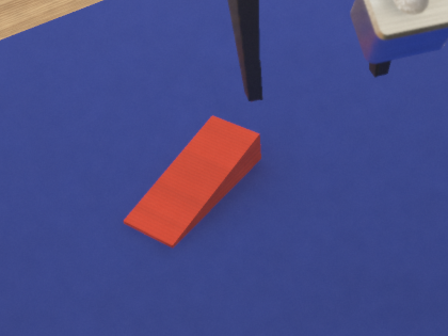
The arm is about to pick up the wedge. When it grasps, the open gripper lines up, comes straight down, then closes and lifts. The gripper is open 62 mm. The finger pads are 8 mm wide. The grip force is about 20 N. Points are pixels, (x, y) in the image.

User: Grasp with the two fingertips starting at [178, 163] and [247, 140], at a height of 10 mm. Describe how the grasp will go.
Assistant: A finger hits the wedge on the way in.
